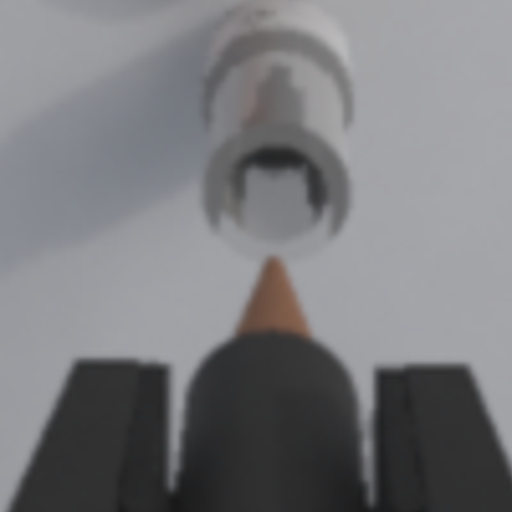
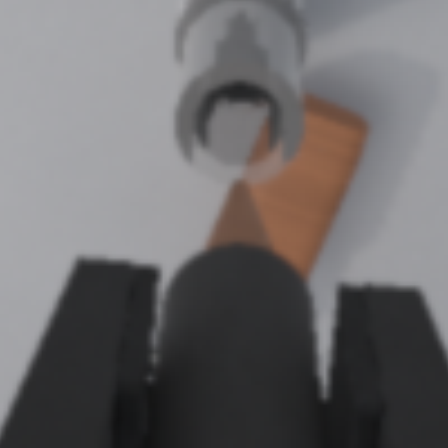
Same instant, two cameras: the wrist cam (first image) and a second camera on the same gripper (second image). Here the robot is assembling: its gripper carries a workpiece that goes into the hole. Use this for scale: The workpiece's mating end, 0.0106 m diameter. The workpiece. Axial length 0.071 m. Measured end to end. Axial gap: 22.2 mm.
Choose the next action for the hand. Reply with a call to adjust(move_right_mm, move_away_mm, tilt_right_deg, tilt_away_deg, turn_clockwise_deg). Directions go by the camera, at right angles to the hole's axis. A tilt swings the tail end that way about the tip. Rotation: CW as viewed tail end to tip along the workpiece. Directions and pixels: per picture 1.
adjust(0.2, 0.1, 0, 0, 0)
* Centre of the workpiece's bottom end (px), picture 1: (273, 266)
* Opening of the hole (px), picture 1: (276, 194)
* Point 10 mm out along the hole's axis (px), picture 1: (276, 224)
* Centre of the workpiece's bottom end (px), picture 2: (239, 188)
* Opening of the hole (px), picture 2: (239, 124)
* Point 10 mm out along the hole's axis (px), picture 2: (238, 150)
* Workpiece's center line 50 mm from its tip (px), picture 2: (236, 413)
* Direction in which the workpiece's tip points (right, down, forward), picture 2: [0.00, -0.19, 0.98]
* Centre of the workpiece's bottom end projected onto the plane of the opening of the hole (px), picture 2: (240, 124)
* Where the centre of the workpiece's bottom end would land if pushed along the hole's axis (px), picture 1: (275, 193)
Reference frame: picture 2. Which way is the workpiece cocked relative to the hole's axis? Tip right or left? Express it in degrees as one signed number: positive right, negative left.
0.0
